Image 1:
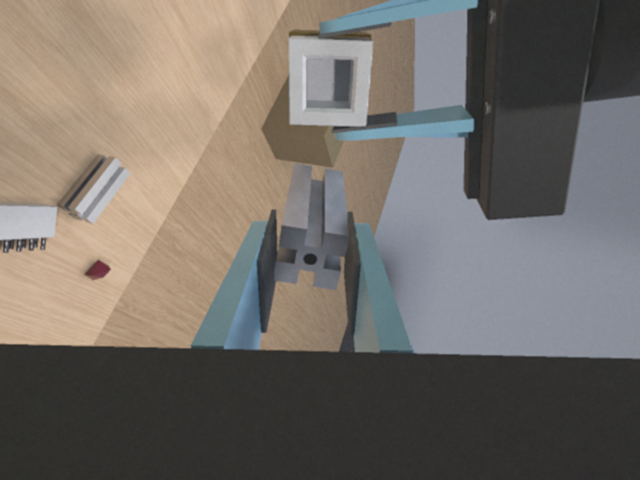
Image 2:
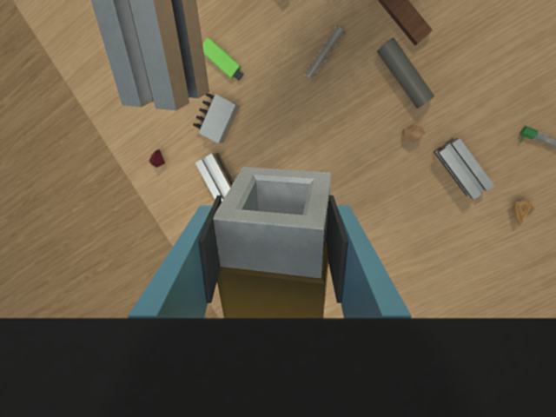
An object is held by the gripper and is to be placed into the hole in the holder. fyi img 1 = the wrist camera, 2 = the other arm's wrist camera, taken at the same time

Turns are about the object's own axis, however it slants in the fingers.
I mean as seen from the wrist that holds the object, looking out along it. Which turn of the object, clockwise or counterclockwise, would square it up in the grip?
Counterclockwise
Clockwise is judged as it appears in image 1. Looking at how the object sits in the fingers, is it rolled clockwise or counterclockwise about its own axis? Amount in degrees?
Clockwise, 9°
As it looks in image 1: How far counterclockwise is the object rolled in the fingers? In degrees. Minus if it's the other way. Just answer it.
-9
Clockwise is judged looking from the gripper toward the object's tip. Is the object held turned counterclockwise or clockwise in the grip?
Clockwise
